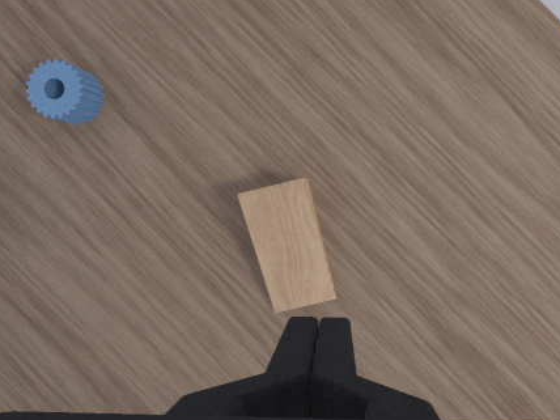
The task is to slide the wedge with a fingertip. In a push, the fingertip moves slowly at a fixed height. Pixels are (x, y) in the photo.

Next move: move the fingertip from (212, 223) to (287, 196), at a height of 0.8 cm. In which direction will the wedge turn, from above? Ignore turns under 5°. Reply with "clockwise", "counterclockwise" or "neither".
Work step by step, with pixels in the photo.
In the photo, it goes mostly right.
The center of mass is at (286, 231).
The push's line passes above the center of mass.
Pushing right, above the center of mass, turns it clockwise.
Answer: clockwise
